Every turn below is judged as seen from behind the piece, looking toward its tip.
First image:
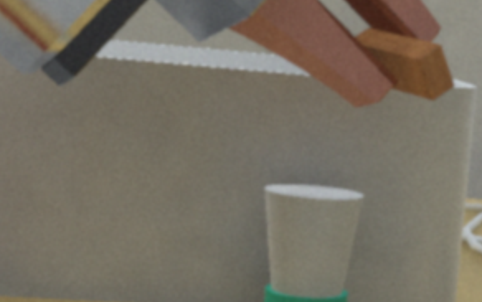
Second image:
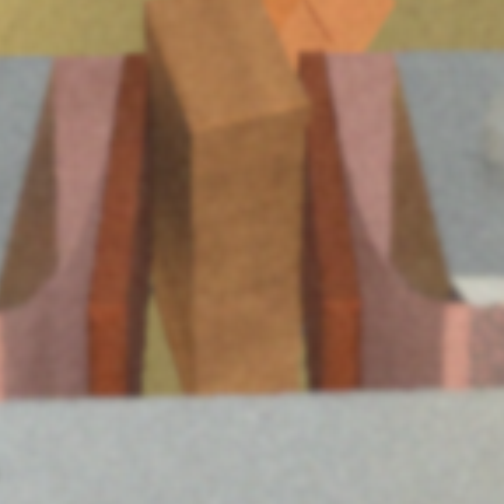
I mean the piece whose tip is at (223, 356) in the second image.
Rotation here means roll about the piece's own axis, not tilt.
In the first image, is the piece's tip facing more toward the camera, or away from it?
Toward
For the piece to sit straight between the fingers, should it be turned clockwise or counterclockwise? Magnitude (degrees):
17° clockwise
